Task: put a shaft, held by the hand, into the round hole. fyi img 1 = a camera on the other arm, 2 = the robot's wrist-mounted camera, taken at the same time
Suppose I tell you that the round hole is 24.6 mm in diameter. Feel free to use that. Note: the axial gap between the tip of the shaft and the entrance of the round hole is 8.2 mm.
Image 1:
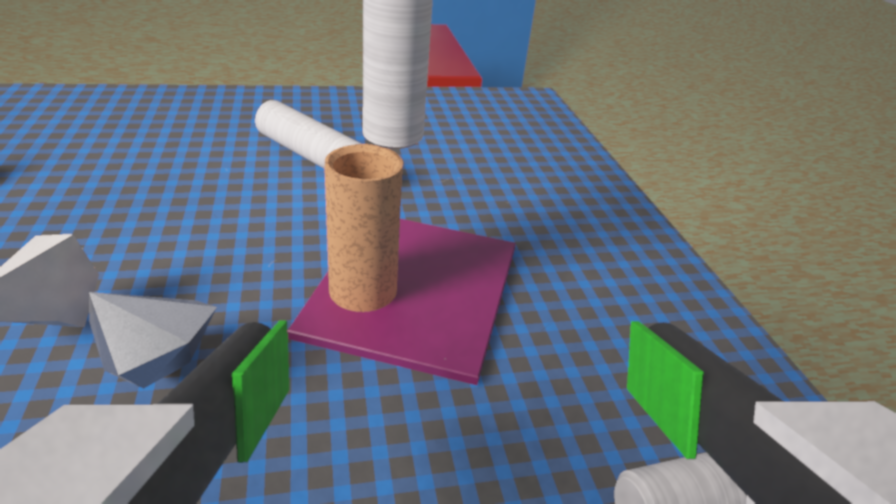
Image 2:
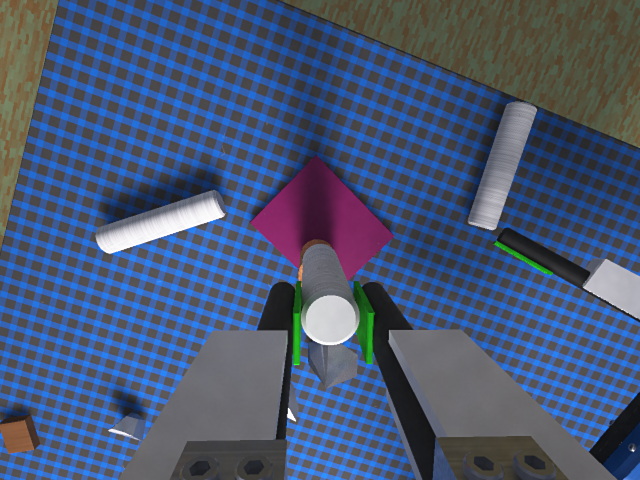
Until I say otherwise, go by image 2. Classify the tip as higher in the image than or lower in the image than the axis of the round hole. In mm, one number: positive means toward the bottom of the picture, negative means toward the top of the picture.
-13.1

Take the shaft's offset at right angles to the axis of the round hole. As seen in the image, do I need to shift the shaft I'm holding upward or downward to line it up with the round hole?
downward

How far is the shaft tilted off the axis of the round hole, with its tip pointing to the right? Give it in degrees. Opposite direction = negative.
-0.3
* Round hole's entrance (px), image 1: [363, 161]
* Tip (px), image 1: [393, 137]
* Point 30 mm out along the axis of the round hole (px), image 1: [364, 89]
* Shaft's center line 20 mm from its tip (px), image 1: [395, 90]
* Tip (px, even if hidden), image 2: [320, 260]
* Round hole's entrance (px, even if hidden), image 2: [319, 275]
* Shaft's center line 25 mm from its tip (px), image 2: [321, 269]
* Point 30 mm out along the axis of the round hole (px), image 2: [321, 287]
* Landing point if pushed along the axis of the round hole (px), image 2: [319, 257]
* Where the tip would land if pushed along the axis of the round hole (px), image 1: [392, 155]
